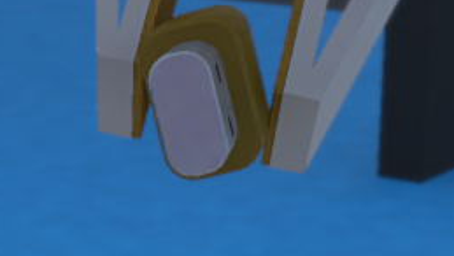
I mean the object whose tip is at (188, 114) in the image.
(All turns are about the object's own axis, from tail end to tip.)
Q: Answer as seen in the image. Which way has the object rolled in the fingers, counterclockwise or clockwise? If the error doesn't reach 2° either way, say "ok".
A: counterclockwise
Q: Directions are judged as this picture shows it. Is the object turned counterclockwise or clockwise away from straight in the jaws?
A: counterclockwise
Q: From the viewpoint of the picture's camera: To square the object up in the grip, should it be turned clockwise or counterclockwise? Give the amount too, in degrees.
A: clockwise, 25°
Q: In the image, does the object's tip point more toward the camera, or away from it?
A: toward
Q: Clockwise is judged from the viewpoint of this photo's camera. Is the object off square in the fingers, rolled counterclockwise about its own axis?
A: yes
